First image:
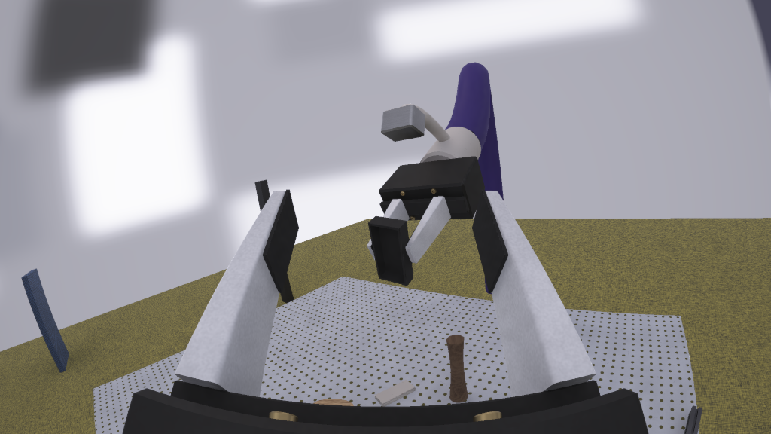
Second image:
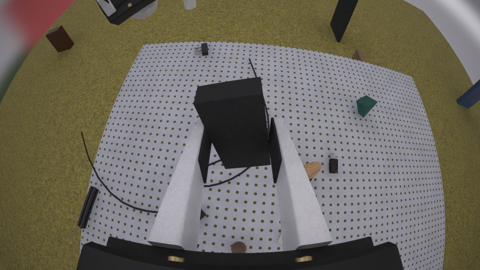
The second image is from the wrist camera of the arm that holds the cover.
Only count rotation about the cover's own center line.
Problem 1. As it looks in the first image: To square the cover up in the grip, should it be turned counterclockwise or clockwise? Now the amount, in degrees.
counterclockwise, 10°
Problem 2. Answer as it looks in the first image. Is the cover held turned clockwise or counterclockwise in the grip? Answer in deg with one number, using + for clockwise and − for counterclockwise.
10
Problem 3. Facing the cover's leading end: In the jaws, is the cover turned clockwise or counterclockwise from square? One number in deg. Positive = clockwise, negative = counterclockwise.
10
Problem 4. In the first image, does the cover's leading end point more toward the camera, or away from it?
toward
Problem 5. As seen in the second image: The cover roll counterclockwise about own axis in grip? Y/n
yes
